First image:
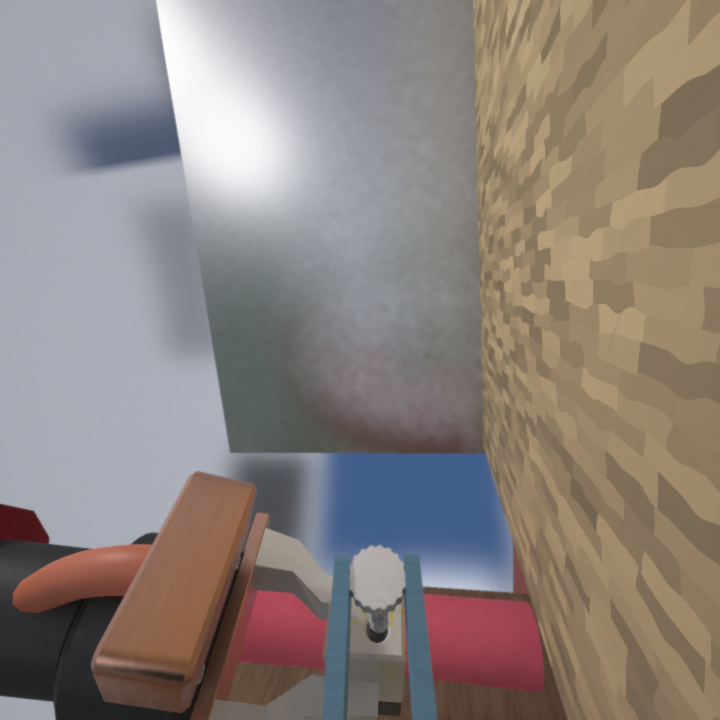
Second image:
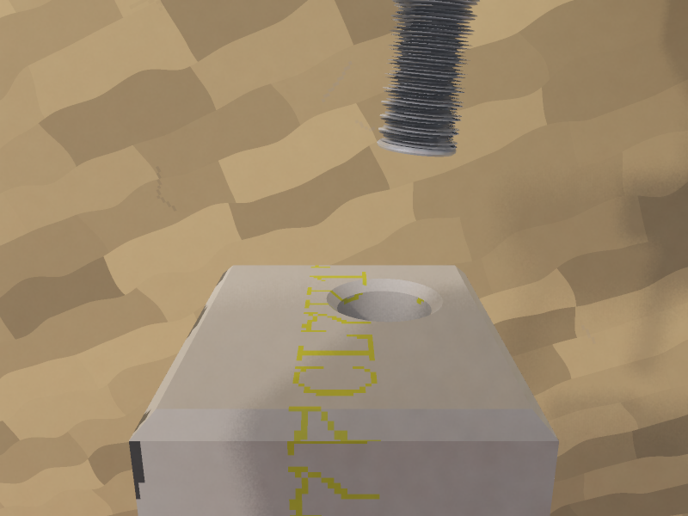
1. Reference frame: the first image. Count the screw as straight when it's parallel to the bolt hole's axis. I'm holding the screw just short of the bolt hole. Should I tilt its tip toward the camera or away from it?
Toward the camera.
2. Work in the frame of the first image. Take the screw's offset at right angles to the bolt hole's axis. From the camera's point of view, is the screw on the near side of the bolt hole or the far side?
The near side.
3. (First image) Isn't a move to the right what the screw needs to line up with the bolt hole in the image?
No
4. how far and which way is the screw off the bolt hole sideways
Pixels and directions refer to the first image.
0.6 mm right
